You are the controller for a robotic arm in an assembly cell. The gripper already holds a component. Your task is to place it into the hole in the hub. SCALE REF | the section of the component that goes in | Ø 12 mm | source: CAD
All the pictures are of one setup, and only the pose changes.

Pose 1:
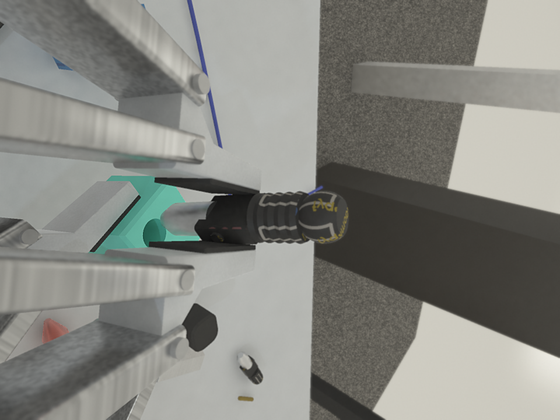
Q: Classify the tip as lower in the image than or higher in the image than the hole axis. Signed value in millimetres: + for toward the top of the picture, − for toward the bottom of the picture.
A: 6
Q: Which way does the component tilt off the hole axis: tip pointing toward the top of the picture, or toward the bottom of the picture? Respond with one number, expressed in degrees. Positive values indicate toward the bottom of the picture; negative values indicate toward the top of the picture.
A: 4
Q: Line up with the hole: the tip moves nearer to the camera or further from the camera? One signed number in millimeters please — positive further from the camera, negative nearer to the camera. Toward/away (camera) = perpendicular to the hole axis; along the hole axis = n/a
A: 6
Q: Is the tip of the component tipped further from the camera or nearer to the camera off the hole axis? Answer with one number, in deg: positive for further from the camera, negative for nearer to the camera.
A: 2
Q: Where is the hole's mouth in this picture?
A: (154, 233)
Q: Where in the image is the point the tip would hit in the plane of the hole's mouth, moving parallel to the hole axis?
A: (144, 217)
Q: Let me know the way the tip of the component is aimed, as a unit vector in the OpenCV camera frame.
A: [-0.88, 0.02, 0.48]

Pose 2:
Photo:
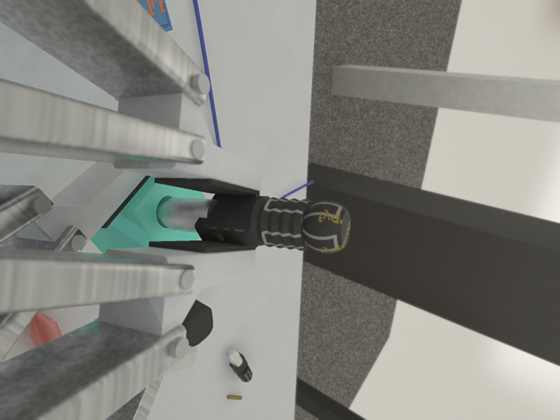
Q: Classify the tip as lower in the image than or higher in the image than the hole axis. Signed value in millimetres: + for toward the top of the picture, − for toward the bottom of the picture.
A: 0
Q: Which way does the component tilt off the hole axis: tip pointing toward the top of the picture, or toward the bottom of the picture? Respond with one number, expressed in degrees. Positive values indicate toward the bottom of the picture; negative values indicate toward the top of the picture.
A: -1
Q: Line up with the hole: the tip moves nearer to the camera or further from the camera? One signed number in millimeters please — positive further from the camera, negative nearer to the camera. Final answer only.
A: 3
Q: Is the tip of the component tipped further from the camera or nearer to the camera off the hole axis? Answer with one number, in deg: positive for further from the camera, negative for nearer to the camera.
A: 1
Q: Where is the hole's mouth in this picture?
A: (168, 212)
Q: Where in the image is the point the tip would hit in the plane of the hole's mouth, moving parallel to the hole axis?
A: (162, 212)
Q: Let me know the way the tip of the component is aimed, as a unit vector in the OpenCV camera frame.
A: [-0.91, -0.07, 0.41]

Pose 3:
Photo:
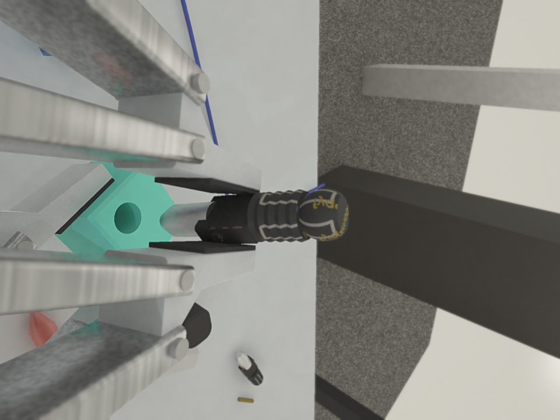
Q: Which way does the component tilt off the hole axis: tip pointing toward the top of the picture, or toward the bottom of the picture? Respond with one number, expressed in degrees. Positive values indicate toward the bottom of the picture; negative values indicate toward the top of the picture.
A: 5
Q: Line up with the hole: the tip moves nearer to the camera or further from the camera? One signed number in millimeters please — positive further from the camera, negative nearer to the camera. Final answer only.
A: -3
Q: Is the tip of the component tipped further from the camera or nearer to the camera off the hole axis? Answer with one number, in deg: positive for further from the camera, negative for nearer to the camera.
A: -1
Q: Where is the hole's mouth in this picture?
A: (128, 218)
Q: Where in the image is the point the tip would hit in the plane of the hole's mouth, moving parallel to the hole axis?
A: (135, 218)
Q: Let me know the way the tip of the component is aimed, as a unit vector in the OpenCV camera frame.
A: [-0.88, 0.04, 0.47]

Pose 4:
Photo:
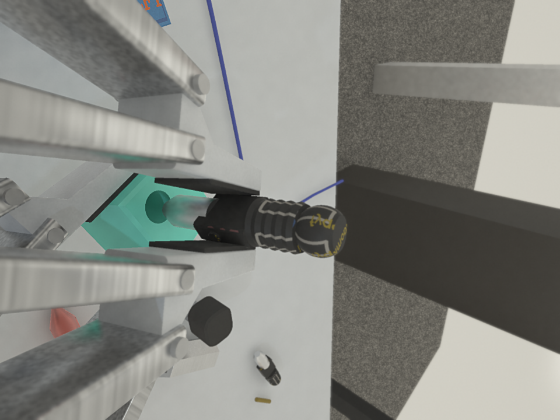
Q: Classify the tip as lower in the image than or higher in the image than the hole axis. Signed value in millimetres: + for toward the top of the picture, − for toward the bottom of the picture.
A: -1
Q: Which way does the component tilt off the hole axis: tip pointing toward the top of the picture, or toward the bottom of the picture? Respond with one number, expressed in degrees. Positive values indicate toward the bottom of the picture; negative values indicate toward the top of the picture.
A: -3
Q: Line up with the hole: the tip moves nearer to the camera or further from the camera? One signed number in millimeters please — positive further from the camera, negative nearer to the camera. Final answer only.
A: -4
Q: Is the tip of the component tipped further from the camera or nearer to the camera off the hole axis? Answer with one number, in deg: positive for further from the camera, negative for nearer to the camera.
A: 0
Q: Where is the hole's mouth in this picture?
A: (158, 207)
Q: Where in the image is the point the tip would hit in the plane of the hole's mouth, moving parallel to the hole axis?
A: (167, 209)
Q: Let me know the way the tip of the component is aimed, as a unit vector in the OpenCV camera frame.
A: [-0.86, -0.10, 0.50]

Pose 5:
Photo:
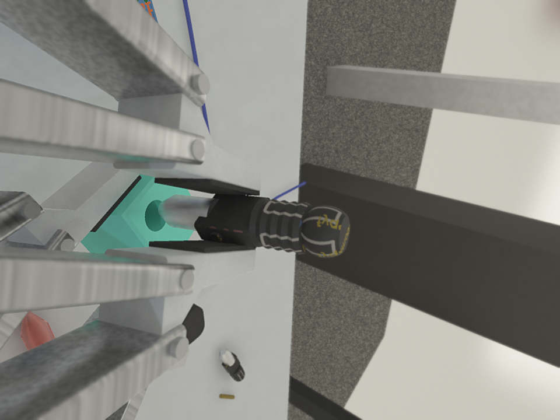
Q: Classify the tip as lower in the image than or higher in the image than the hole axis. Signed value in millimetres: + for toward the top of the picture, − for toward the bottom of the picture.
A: 3
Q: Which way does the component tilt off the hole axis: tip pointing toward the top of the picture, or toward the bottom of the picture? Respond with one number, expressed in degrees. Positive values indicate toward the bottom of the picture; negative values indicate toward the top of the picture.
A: -3
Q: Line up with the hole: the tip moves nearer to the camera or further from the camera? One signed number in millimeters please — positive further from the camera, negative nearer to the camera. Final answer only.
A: 4
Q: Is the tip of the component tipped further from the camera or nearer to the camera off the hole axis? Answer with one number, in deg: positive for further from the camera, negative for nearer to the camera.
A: 3
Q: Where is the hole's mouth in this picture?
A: (156, 215)
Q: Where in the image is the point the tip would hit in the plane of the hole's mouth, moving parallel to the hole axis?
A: (150, 208)
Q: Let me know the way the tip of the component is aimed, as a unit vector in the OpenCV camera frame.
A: [-0.90, -0.11, 0.43]

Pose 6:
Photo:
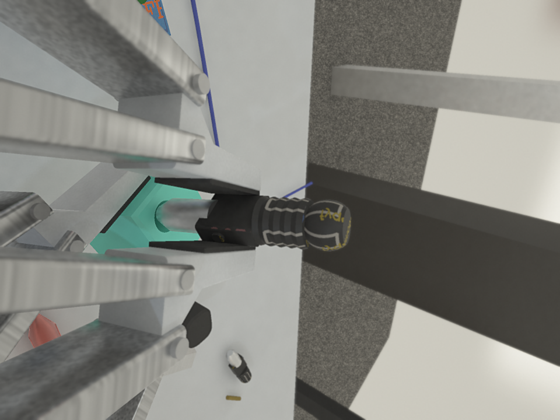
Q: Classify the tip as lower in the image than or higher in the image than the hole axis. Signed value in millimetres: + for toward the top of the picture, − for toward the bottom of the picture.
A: 1
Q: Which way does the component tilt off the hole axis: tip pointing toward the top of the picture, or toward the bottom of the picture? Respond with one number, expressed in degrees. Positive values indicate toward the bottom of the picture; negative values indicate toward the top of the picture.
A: 0
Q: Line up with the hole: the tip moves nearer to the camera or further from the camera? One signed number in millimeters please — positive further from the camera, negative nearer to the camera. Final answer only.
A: 4
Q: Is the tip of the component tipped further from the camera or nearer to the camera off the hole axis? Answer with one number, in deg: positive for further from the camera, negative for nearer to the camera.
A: 0
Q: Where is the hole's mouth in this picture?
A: (166, 216)
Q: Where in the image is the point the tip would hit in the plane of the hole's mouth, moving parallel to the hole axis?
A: (158, 213)
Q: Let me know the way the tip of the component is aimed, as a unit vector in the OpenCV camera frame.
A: [-0.92, -0.05, 0.39]
